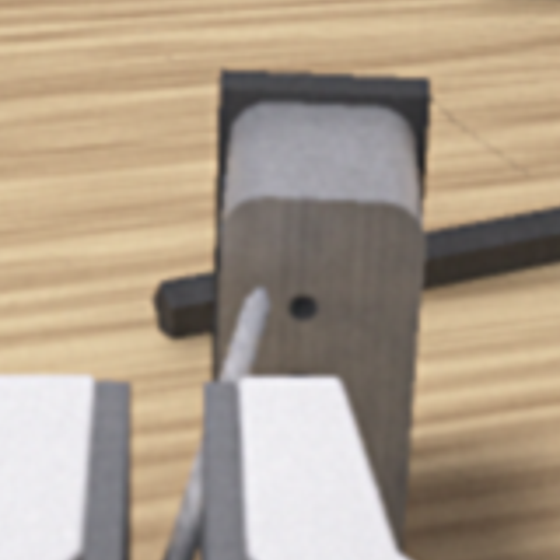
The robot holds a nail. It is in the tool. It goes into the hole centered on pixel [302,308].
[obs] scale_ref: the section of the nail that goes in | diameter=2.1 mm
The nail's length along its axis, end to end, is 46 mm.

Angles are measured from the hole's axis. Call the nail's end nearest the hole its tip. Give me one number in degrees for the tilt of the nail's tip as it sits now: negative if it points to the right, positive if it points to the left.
-7°

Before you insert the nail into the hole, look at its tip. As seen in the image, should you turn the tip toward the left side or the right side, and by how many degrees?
The left side, 7 degrees

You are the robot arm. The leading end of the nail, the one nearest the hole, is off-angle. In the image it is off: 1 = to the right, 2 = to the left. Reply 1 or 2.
1

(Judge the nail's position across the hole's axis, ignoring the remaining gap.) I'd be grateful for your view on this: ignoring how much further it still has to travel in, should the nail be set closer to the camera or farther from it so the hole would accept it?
farther

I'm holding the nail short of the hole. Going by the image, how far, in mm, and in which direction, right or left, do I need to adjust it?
3.4 mm, right
